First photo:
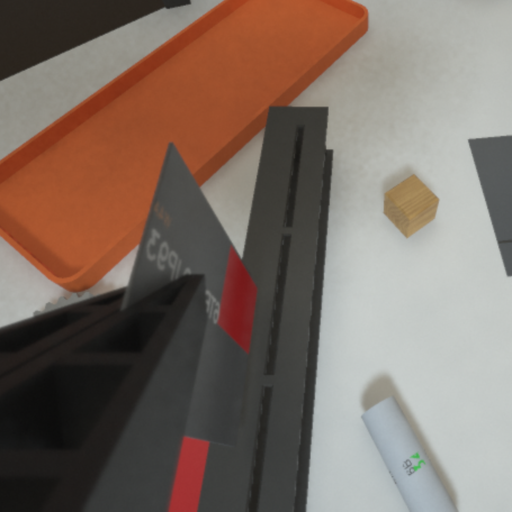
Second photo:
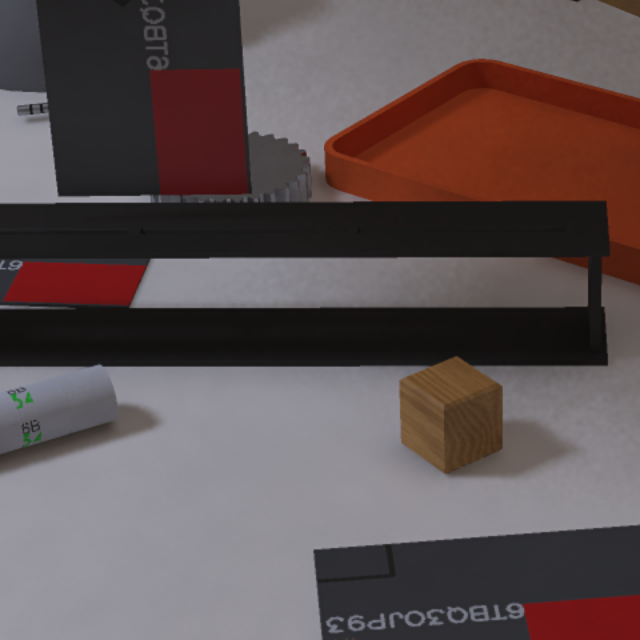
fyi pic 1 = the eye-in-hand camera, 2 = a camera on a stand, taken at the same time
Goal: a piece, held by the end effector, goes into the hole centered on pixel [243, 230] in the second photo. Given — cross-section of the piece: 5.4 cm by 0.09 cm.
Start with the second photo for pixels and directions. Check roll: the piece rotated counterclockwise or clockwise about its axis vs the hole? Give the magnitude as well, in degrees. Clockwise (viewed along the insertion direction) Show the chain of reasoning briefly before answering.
Across its bottom, its midline runs from [63, 196] to [247, 193]
Matched to the hole, that would run from [63, 195] to [246, 194]
So it's rolled about 1° counterclockwise
Answer: 1° counterclockwise
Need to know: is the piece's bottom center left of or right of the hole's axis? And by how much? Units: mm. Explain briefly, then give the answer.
Bottom at [155, 195], hole at [243, 230]
Gap along the axis ≈ 7.6 mm
Pushed straight in, it lands at [157, 219]
Its miss has a component of 85.1 px left
Scale that way ≈ 3.61 px/mm
Offset = 85.1 / 3.61 = 23.6 mm
Answer: 23.6 mm left
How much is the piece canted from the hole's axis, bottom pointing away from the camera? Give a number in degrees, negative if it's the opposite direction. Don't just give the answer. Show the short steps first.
Bottom at [155, 195]
50 mm back along its center line: [140, 27]
If it were straight, that would be at [140, 27]
The difference has a component of 0.0 px farther from the camera
At about 1.43 px/mm, that's 0.0 / 1.43 = 0.0 mm
Its tail end leans asin(0.0 / 50) = 0° that way
Answer: 0
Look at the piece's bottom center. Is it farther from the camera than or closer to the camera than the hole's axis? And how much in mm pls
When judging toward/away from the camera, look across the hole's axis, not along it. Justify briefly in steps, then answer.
The second photo: bottom at [155, 195], hole at [243, 230]
The first photo: bottom at [246, 359], hole at [278, 298]
Let g be the gap along the axis, d the offset away from the second photo's camera, and s the offset to the right in the second photo
s ≈ -23.6 mm
In the second photo it looks 11.3 mm out along the axis: 0.89 g + 0.46 d + 0.01 s = 11.3
In the first photo it looks -18.9 mm across the axis (right is positive): -0.92 d + 0.39 s = -18.9
Solving: g = 7.5 mm, d = 10.5 mm
Answer: 10.5 mm farther
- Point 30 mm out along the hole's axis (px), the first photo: [263, 268]
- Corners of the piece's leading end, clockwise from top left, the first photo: [255, 289], [257, 289], [237, 442], [234, 442]
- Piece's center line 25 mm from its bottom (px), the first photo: [227, 341]
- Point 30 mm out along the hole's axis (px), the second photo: [236, 131]
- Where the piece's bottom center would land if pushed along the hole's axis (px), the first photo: [251, 364]
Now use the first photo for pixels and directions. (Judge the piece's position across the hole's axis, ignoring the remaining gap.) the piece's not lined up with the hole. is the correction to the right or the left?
to the right
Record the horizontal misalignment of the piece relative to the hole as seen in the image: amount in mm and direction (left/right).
7.2 mm left
